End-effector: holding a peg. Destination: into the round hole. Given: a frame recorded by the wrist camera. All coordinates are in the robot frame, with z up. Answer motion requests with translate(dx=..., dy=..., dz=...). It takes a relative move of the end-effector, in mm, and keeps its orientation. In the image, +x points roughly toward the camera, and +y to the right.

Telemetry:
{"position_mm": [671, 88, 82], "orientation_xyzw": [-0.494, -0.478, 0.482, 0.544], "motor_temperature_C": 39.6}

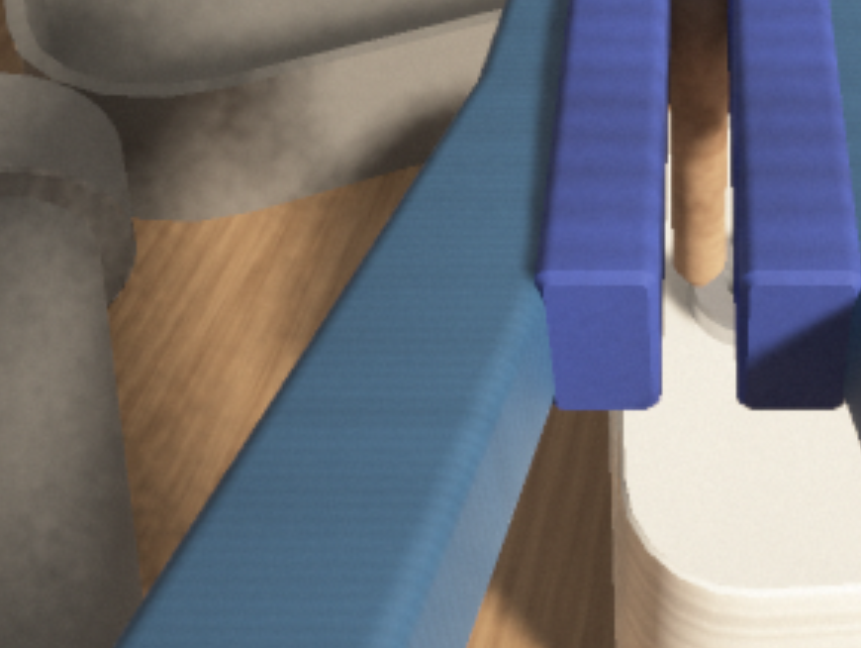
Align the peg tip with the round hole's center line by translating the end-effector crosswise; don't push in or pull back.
translate(dx=-6, dy=6, dz=0)
